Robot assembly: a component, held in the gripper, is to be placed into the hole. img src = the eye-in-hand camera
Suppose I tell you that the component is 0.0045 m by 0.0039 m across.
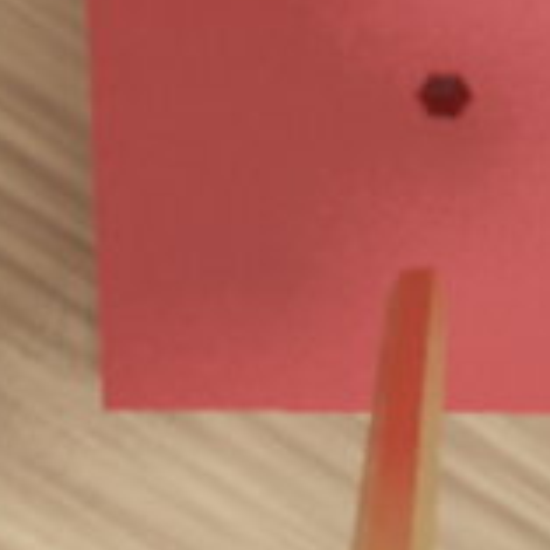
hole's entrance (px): [444, 98]
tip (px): [418, 291]
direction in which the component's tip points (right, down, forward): [0.02, -0.17, 0.99]
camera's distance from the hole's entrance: 20.4 cm
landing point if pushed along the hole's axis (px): [412, 90]

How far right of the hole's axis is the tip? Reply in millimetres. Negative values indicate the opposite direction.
-3

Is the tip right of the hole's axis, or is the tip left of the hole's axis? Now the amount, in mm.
left, 3 mm

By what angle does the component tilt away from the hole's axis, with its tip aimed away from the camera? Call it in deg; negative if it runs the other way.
12

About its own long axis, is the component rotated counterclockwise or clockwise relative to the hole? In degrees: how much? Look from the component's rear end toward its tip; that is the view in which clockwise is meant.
0°

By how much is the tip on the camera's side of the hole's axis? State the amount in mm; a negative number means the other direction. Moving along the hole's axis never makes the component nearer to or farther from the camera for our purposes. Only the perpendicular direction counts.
1

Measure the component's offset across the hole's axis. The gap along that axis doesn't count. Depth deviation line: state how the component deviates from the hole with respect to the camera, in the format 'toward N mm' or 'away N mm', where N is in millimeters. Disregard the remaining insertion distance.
toward 1 mm
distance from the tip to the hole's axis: 3 mm
